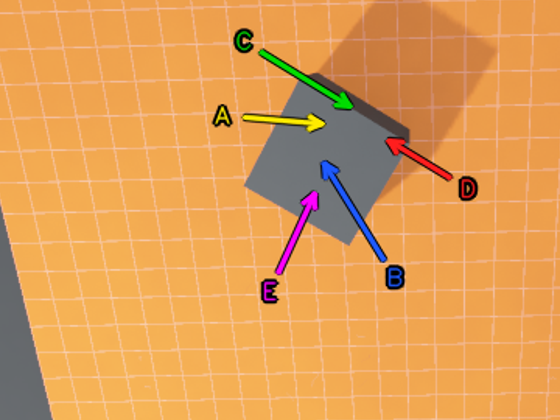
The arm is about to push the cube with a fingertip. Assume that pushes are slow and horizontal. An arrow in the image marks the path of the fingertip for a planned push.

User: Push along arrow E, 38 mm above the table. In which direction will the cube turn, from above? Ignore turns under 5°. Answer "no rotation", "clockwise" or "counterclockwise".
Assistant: no rotation
